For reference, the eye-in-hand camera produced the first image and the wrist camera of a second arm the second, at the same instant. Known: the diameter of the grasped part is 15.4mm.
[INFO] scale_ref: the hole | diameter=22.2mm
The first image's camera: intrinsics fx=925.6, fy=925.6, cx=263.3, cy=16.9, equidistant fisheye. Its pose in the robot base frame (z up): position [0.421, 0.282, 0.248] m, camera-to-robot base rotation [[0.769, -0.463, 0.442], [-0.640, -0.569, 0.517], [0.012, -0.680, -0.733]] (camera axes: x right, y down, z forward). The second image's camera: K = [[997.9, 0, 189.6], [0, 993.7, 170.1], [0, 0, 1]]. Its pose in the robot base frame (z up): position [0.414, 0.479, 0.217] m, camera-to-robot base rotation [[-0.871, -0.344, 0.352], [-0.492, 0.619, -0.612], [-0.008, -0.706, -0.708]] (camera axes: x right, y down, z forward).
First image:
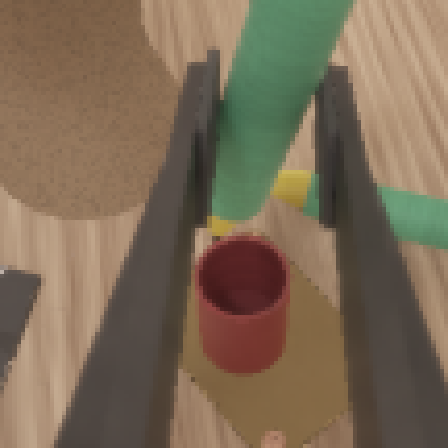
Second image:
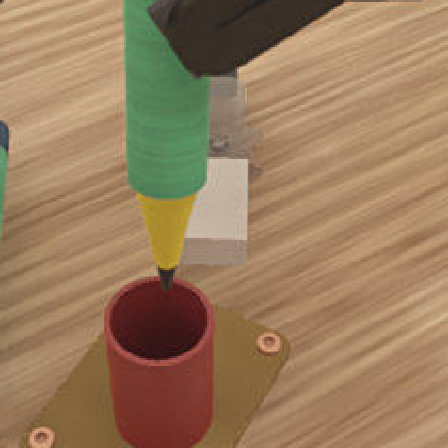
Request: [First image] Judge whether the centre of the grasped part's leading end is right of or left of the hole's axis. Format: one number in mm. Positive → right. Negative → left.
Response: -6.7
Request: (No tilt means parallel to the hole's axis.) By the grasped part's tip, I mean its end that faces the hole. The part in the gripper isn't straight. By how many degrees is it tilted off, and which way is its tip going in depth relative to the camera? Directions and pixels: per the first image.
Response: 6°, tip away from the camera
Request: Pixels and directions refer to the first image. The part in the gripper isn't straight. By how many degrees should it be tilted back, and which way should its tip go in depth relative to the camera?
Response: 6°, tip toward the camera
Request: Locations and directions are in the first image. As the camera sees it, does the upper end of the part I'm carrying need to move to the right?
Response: No
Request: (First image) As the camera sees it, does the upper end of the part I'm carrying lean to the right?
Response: Yes
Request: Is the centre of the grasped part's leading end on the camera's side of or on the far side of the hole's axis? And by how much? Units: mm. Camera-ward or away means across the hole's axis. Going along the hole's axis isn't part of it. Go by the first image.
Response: Far side, 0.4 mm
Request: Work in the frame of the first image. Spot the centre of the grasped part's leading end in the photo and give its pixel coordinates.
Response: x=213, y=239
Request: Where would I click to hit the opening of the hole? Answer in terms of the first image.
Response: x=242, y=276
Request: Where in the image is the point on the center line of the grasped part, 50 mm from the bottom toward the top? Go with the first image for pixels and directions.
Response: x=251, y=137
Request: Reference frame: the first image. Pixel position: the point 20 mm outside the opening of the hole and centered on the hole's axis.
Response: x=242, y=238
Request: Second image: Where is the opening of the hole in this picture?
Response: x=158, y=319
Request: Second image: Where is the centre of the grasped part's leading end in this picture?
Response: x=166, y=287
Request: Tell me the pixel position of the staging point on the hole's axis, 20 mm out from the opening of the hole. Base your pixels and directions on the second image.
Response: x=155, y=262
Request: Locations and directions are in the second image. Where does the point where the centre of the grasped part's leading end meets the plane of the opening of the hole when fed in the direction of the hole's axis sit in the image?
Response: x=168, y=342
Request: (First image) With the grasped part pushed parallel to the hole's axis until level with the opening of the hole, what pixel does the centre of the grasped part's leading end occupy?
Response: x=216, y=276
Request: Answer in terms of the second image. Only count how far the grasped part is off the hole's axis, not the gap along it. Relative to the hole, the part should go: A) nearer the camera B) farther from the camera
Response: B
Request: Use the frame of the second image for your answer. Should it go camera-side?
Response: No.
